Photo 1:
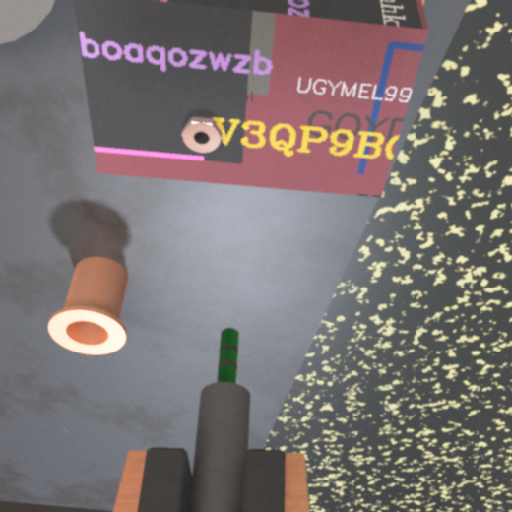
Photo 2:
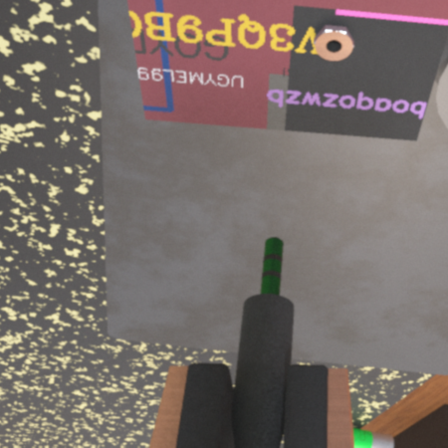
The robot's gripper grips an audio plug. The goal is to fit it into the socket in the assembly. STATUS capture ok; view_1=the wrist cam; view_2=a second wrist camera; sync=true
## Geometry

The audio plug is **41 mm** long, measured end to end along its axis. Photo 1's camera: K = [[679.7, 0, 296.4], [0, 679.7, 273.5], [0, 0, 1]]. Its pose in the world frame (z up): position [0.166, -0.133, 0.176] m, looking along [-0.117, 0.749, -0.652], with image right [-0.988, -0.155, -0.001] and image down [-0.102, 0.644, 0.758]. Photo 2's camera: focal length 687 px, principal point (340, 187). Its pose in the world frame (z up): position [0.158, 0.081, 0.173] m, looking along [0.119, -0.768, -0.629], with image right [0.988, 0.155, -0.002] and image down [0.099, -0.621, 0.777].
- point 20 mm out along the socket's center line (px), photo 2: (333, 104)
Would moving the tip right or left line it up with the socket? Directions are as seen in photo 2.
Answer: right
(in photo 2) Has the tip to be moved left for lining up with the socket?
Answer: no
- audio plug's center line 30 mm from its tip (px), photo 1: (219, 480)
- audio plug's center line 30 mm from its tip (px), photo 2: (261, 394)
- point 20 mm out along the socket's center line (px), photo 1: (193, 193)
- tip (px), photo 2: (274, 240)
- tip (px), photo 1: (230, 331)
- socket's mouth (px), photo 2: (333, 46)
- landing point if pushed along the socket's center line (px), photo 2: (289, 42)
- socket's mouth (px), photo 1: (201, 137)
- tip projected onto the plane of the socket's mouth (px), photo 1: (245, 141)
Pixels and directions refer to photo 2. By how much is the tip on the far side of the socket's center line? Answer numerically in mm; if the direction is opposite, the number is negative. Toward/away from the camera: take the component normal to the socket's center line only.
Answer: -0.4
